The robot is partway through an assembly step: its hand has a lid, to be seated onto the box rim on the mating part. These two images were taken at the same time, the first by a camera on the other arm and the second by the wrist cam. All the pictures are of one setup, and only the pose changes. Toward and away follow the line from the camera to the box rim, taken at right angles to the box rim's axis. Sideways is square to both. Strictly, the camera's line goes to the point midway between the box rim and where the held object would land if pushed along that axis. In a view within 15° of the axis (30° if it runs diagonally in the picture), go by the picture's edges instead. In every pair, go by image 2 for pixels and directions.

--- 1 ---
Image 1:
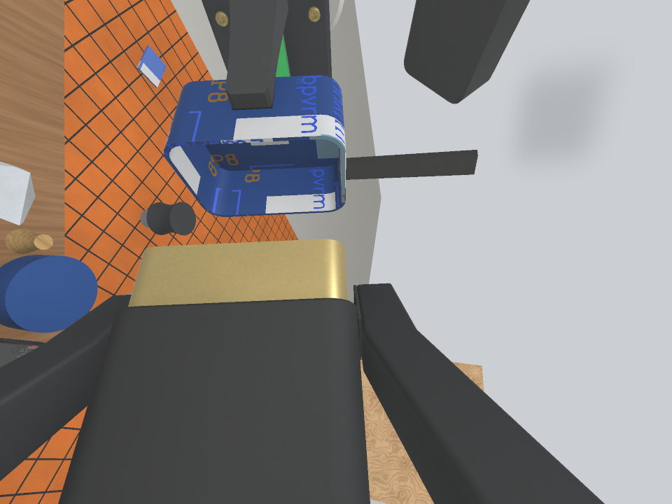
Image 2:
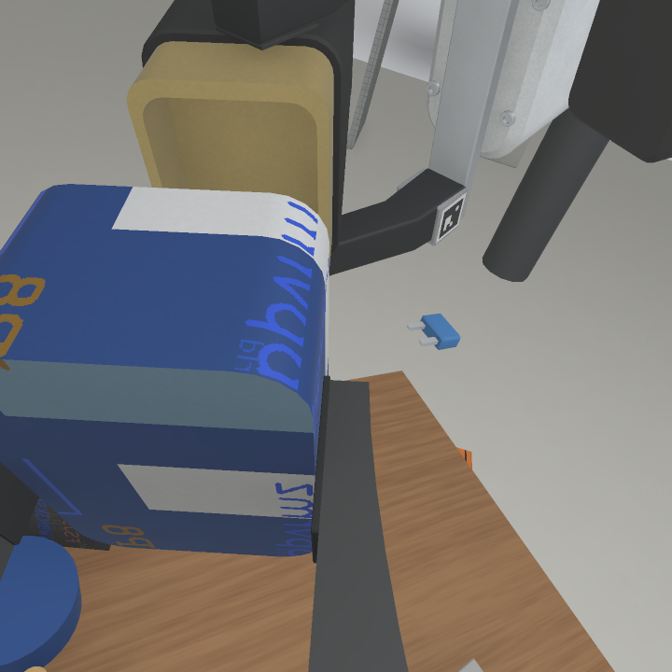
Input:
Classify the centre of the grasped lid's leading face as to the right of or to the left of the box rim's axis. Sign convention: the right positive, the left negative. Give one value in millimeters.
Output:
0
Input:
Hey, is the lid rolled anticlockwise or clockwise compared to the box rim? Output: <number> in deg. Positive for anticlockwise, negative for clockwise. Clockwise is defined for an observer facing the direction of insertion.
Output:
0
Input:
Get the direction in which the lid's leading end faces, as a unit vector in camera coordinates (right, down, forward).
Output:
[0.05, -0.77, 0.63]

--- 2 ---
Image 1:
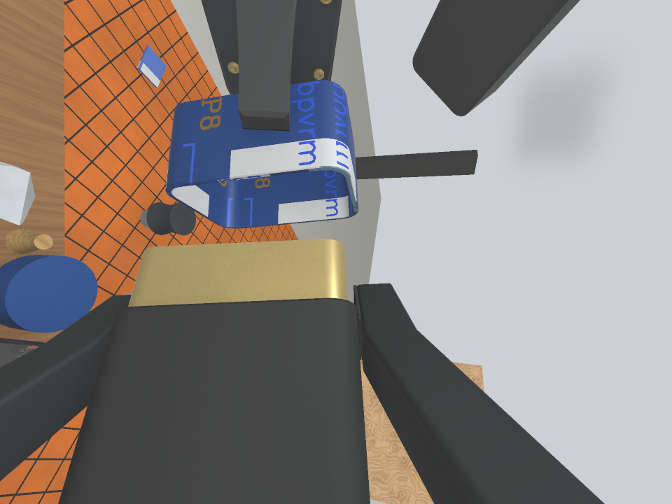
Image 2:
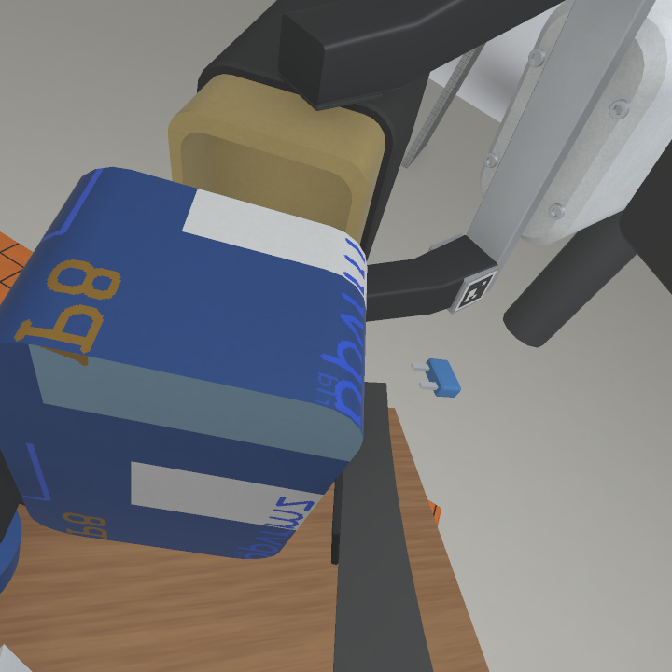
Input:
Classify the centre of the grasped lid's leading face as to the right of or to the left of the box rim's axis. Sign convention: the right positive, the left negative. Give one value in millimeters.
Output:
-1
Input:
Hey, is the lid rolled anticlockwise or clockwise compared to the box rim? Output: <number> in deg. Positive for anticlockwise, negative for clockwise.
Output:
-8
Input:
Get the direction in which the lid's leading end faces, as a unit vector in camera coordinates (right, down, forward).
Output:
[0.05, -0.77, 0.63]

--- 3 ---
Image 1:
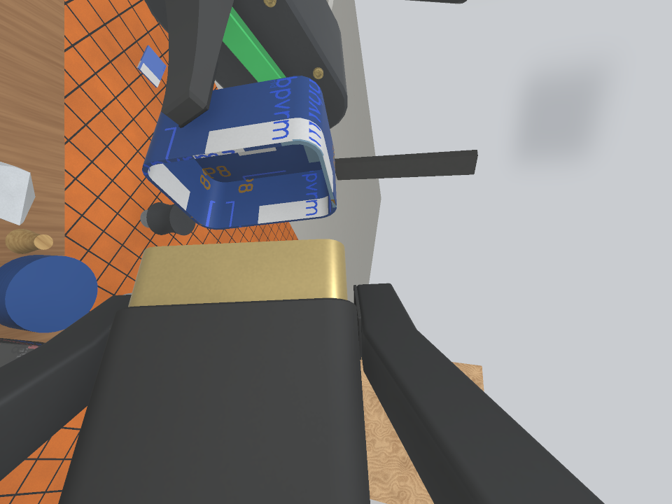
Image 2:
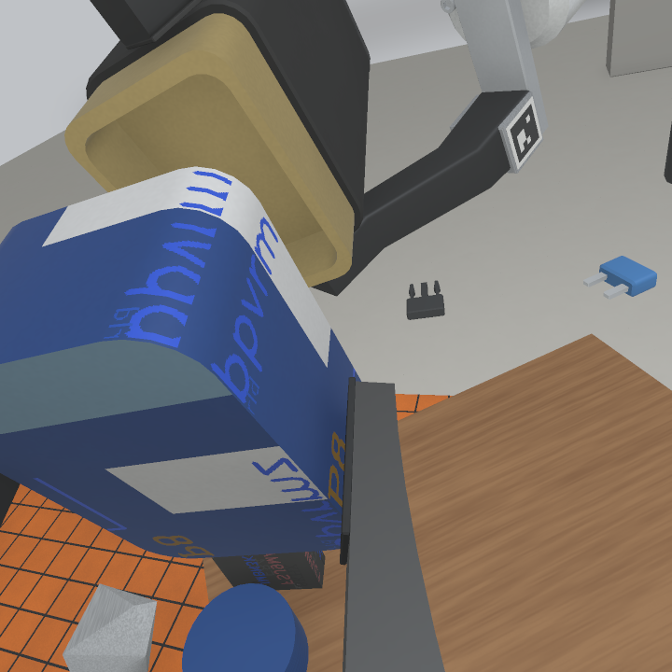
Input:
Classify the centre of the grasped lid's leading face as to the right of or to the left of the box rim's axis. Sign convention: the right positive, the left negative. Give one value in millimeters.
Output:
4
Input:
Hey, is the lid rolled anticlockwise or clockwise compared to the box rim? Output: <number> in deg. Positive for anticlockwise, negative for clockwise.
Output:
-7
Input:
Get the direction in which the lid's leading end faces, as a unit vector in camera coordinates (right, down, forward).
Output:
[0.06, -0.76, 0.64]
